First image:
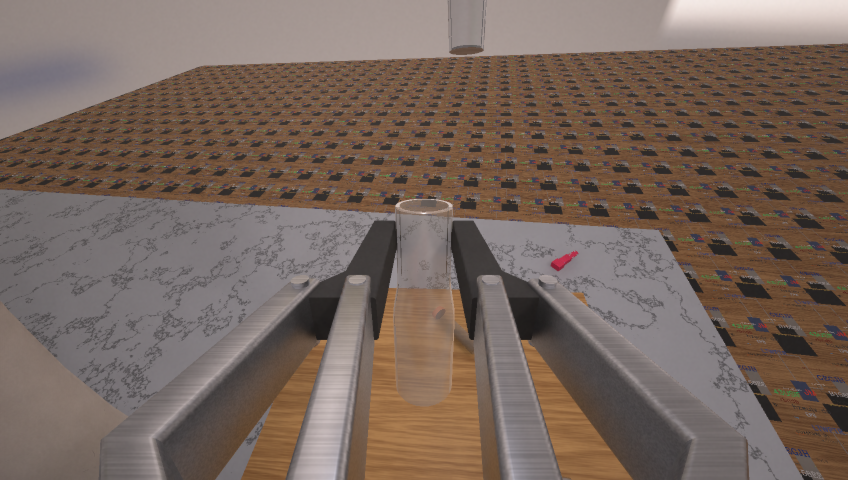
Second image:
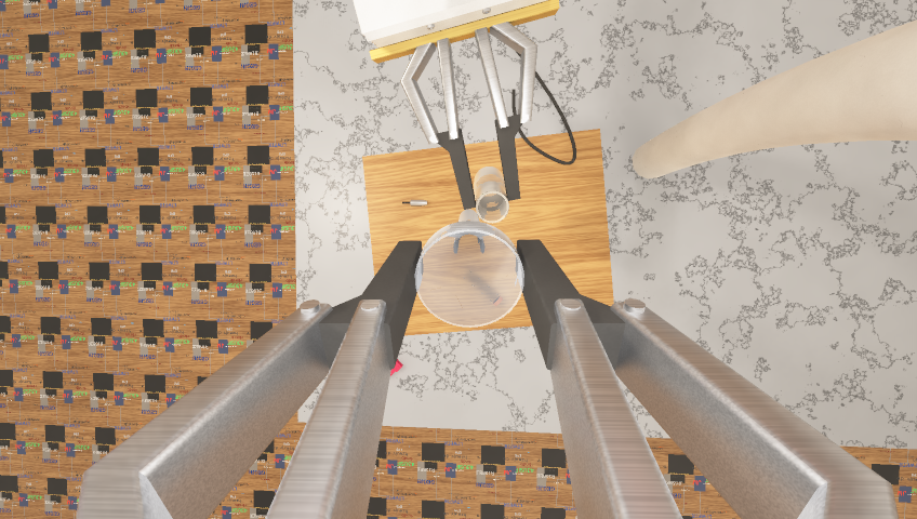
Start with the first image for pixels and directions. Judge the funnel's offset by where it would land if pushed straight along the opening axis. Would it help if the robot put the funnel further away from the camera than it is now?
Yes
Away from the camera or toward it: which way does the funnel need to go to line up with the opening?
away
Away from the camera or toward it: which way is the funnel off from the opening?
toward
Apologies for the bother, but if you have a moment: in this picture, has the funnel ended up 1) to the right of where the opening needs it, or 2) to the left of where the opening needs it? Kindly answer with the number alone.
1
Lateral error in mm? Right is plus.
14 mm
